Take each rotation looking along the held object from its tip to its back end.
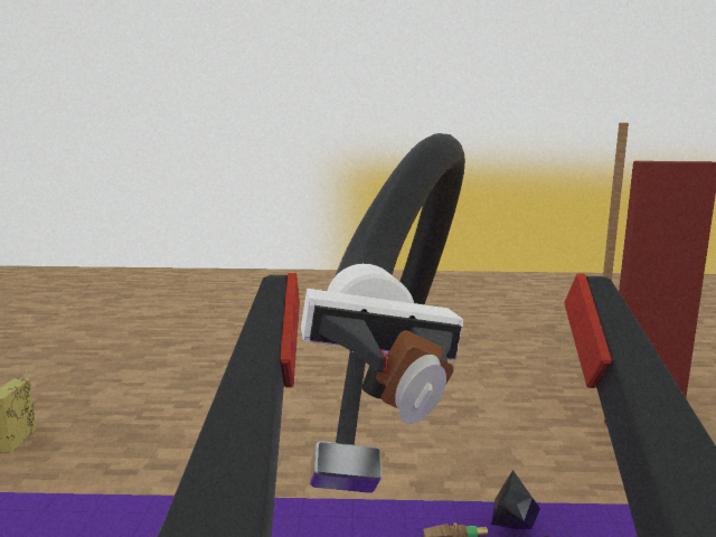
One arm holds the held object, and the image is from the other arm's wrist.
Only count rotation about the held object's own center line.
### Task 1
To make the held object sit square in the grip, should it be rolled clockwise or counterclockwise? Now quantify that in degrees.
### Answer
Counterclockwise, 18°
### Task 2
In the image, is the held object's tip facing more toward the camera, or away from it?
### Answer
Toward
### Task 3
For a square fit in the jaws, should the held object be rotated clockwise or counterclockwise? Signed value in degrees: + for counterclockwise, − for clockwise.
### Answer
18
